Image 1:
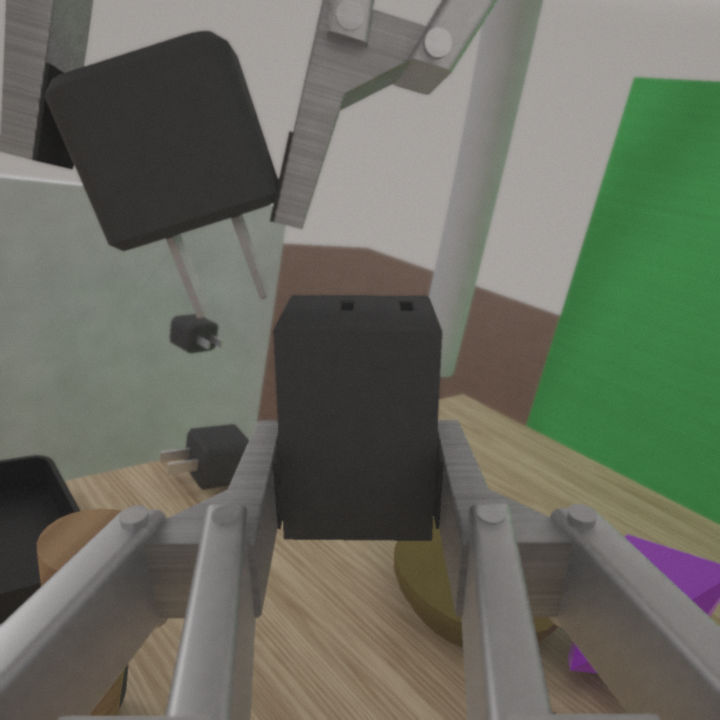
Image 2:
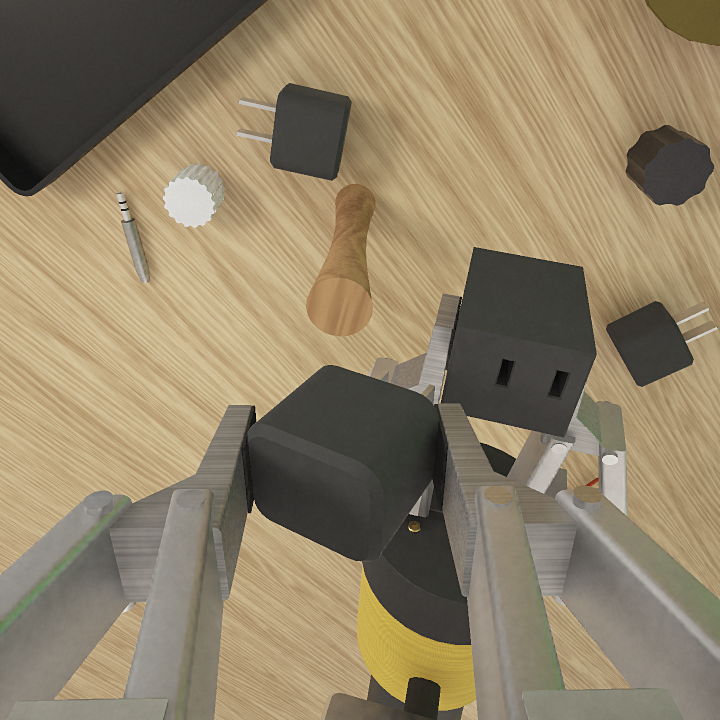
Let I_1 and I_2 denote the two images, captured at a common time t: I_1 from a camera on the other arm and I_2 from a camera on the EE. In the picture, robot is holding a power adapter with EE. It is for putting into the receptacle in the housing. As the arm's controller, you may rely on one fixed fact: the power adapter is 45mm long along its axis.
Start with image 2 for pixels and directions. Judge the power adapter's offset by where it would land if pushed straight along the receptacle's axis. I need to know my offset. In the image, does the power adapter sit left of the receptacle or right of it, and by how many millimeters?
Left of it, 29 mm

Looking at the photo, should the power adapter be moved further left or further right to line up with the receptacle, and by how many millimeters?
Further right, 29 mm

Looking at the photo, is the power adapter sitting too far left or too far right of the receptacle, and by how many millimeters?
Too far left, 29 mm

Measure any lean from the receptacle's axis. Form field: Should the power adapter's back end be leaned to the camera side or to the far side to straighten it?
The back end should be leaned 2° to the far side.

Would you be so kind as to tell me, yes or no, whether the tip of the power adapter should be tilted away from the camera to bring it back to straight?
No

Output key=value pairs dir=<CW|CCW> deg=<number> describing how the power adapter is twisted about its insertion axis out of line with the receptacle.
dir=CCW deg=6

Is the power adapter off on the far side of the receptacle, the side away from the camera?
Yes

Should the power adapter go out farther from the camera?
No

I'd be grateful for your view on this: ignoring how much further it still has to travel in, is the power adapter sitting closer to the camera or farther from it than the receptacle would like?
farther

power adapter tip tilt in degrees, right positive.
17

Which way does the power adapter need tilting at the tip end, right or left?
Left
